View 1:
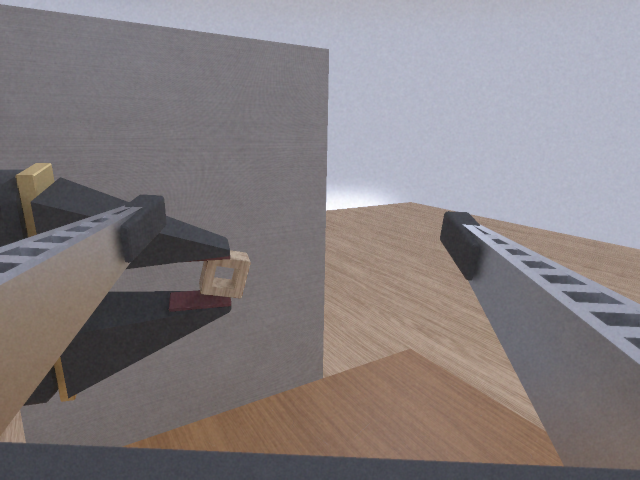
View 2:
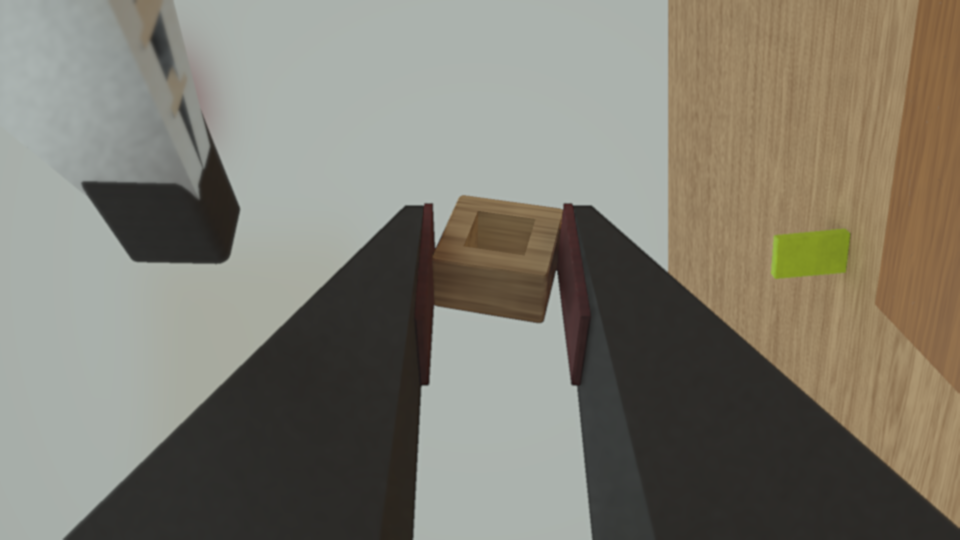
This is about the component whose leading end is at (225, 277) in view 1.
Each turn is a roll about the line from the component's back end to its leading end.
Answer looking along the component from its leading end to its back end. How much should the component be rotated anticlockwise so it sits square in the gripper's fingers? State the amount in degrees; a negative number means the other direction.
14
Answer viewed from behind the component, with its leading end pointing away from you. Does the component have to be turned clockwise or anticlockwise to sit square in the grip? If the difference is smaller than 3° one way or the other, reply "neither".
clockwise
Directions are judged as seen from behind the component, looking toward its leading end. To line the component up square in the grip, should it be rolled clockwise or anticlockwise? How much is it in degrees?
clockwise, 14°
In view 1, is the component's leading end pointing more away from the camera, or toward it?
toward
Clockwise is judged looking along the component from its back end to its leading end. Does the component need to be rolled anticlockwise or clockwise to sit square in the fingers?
clockwise
